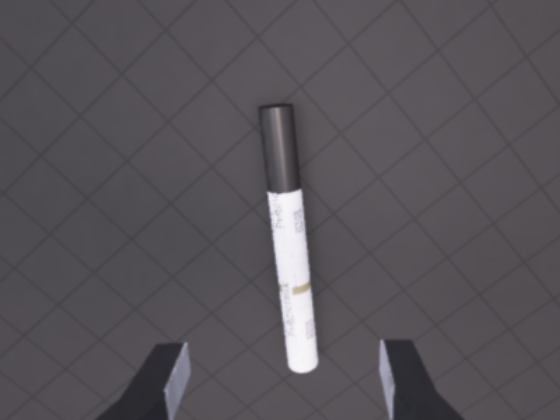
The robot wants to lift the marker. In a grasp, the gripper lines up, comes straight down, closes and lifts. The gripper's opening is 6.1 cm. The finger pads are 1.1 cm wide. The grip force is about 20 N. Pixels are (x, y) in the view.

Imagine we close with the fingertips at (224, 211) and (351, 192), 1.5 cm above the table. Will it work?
No
